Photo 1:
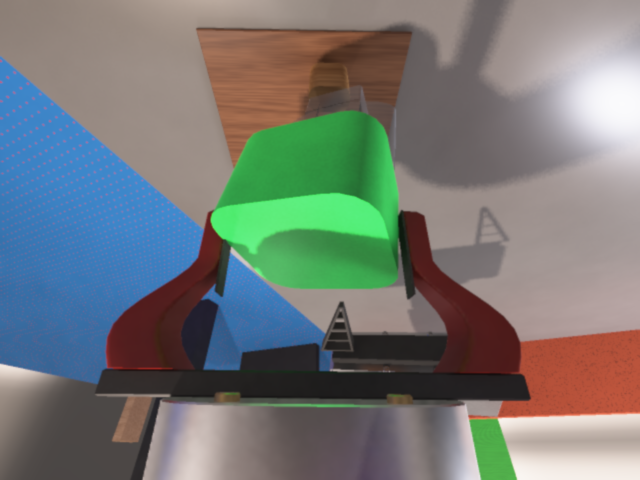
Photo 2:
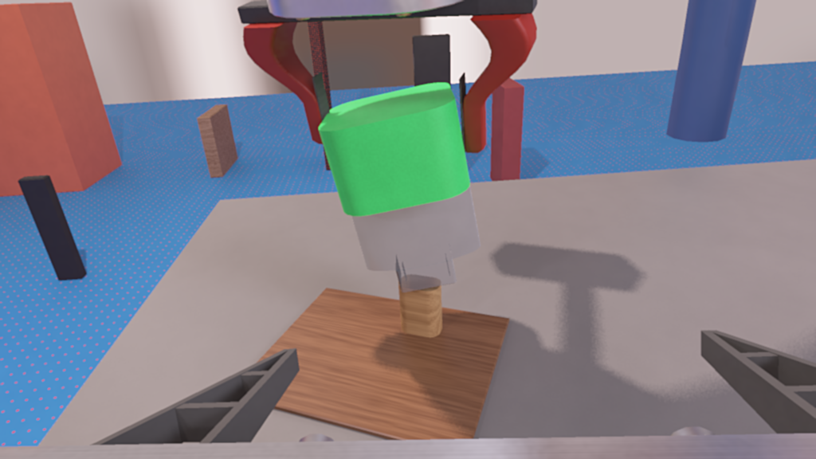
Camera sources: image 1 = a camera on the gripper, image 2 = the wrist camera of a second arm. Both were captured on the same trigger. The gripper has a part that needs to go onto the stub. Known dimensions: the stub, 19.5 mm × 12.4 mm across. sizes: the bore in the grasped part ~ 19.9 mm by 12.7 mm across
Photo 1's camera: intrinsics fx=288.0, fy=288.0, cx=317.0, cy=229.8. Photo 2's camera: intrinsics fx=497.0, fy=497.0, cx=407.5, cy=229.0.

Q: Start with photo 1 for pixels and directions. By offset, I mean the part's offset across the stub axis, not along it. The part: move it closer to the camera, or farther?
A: Closer
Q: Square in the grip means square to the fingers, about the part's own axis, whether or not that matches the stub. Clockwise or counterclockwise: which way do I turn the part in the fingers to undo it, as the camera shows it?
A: clockwise
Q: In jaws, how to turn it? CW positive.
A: +21°
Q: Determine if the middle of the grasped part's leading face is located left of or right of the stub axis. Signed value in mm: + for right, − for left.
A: 4.7
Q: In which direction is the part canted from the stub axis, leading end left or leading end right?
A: Right
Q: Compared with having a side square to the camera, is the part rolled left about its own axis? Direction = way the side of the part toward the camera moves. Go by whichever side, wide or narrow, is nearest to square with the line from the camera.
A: Yes
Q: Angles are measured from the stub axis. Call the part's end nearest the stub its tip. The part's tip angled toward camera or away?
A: toward
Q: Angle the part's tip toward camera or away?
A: away
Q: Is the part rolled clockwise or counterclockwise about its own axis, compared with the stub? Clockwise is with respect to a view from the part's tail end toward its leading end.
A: Counterclockwise
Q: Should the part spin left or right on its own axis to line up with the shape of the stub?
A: Right
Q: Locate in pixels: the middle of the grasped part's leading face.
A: (339, 109)
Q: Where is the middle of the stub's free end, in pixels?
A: (329, 99)
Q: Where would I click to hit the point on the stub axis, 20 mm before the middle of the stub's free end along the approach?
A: (330, 123)
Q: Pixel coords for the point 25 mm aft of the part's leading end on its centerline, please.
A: (332, 143)
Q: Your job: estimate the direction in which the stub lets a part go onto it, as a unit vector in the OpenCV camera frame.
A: [0.01, -0.78, 0.62]
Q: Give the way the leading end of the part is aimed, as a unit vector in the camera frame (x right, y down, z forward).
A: [0.17, -0.81, 0.57]
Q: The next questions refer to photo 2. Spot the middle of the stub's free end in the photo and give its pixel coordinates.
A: (419, 282)
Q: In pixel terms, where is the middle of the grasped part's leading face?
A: (428, 277)
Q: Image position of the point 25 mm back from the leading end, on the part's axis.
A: (416, 228)
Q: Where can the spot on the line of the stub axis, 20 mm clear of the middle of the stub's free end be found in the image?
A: (417, 243)
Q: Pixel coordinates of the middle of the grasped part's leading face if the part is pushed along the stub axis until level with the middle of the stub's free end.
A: (428, 286)
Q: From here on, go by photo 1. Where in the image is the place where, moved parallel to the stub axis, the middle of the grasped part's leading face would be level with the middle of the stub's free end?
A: (339, 104)
